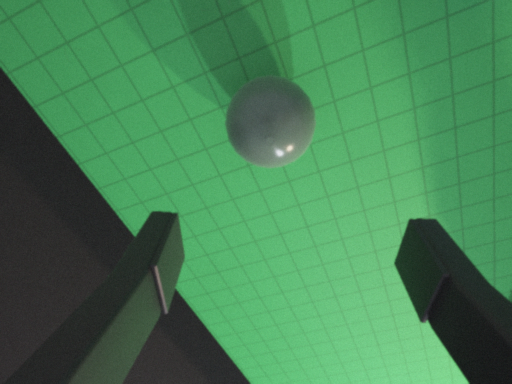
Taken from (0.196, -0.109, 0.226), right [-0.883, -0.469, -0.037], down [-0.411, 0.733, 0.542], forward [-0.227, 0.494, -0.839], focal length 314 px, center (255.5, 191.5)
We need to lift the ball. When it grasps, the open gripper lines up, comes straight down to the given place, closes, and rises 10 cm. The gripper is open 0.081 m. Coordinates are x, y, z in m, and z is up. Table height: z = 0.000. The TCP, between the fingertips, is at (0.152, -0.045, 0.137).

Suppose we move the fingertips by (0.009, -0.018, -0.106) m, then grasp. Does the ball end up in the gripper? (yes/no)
yes

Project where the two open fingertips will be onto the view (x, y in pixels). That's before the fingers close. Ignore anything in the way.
(218, 98) and (349, 100)

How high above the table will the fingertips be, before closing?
0.030 m
